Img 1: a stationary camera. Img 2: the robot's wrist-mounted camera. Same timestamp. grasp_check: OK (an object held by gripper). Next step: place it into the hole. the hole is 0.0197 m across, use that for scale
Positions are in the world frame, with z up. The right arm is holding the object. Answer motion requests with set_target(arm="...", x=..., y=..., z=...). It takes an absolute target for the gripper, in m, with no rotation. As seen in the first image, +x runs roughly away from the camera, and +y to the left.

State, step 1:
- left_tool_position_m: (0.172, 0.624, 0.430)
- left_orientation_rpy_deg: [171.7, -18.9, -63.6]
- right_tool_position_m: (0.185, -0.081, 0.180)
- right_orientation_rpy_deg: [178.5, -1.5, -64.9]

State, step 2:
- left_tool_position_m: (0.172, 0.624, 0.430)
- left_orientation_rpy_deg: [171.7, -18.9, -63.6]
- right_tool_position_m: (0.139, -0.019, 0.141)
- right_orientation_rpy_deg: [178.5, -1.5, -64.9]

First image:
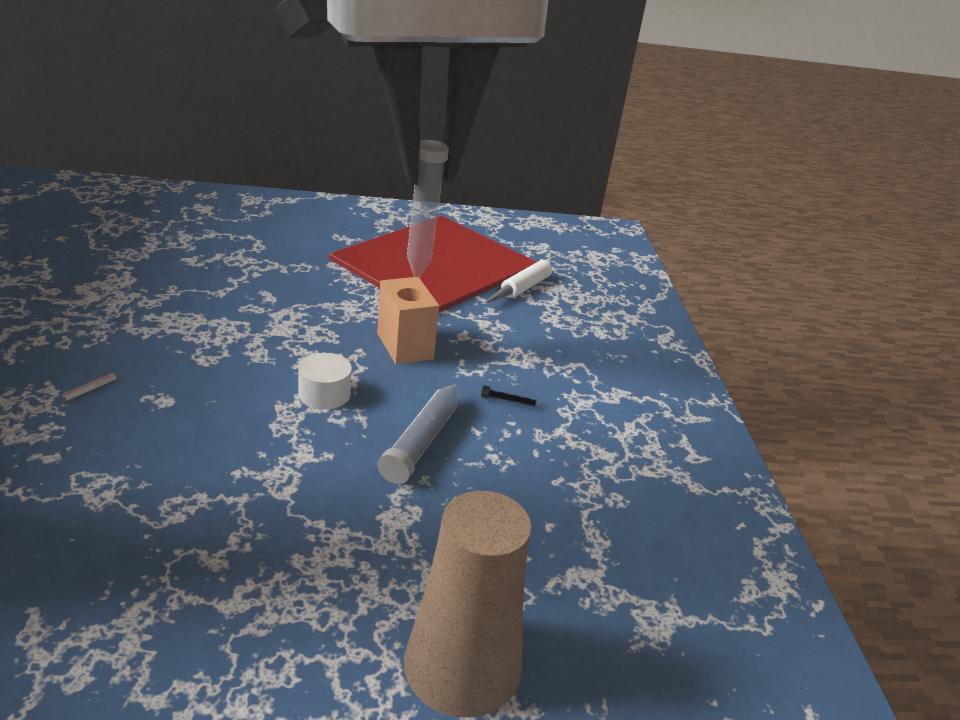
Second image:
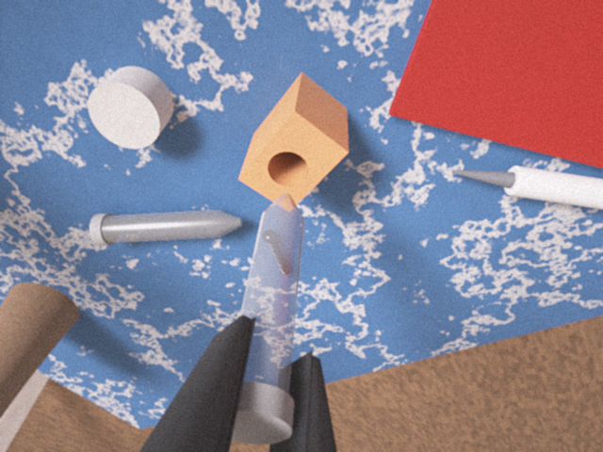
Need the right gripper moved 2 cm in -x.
set_target(arm="right", x=0.119, y=-0.019, z=0.141)
